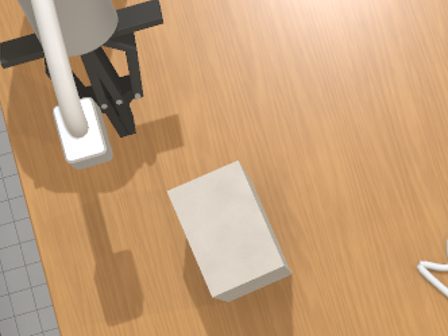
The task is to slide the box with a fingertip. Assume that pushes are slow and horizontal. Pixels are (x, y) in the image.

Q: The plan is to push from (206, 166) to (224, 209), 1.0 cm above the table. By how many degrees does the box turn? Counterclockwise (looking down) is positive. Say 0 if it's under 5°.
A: 0
